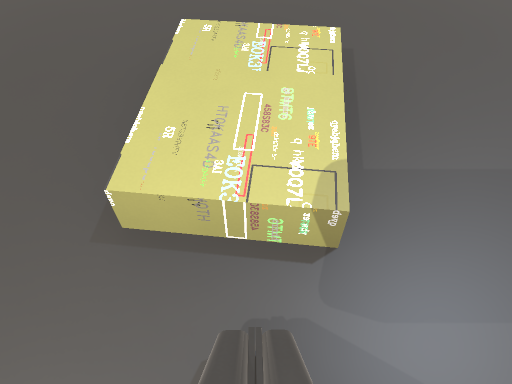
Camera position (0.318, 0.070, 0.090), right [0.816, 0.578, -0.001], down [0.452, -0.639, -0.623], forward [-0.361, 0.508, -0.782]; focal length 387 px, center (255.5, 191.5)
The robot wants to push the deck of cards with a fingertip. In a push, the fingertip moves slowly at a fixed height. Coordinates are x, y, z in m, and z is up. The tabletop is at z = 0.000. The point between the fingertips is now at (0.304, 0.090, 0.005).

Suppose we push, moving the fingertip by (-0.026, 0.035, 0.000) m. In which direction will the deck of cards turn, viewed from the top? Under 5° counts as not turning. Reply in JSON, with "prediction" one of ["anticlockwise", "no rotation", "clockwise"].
{"prediction": "no rotation"}

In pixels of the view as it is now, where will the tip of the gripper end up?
(252, 189)

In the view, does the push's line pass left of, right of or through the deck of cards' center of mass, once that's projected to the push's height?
Through it
